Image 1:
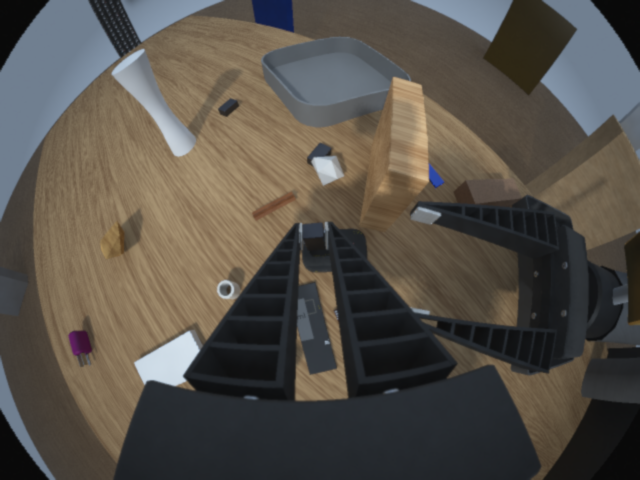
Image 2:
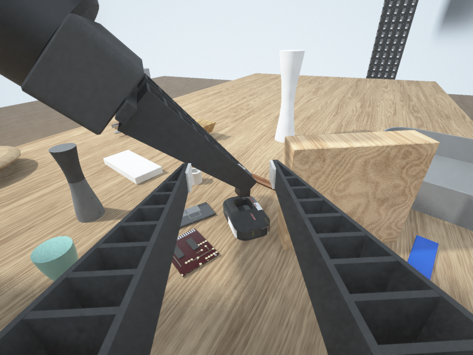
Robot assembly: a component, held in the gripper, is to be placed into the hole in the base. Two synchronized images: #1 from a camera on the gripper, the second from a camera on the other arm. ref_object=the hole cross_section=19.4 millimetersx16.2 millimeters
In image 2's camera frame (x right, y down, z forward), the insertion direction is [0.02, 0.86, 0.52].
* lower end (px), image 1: (316, 243)
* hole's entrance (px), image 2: (243, 203)
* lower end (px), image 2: (242, 194)

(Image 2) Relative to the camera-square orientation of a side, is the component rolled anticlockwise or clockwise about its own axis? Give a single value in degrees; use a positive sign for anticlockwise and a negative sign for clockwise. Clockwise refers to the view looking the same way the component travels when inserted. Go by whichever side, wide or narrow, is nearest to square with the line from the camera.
23
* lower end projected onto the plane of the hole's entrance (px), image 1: (316, 246)
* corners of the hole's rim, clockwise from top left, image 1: (309, 237), (333, 236), (334, 255), (310, 256)
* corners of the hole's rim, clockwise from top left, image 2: (232, 200), (247, 197), (254, 207), (239, 211)

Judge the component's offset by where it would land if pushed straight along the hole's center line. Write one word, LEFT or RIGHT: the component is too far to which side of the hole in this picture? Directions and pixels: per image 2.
LEFT
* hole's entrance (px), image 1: (321, 246)
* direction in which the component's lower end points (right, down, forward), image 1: [0.10, 0.40, 0.91]
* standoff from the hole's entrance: 9.2 mm
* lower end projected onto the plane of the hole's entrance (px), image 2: (242, 201)

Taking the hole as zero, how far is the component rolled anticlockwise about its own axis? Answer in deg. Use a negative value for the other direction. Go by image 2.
0

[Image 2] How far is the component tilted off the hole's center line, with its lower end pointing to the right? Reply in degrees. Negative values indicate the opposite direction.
-5

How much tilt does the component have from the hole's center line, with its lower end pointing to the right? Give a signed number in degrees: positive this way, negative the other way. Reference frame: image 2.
-5
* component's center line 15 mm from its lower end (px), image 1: (314, 235)

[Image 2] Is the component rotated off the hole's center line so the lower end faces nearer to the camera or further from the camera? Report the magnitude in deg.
9° nearer

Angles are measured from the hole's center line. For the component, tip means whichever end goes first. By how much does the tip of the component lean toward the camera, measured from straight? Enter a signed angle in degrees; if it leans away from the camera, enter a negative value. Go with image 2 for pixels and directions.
9°
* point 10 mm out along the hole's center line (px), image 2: (243, 195)

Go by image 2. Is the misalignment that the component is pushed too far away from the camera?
Yes

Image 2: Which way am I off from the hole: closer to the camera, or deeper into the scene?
Deeper into the scene.
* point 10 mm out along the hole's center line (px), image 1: (322, 243)

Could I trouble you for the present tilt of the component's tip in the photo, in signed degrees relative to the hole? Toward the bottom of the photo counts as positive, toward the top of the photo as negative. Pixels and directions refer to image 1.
+8°

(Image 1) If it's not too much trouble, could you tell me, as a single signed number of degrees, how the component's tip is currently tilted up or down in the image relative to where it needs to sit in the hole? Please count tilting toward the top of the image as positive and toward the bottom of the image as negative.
-8°
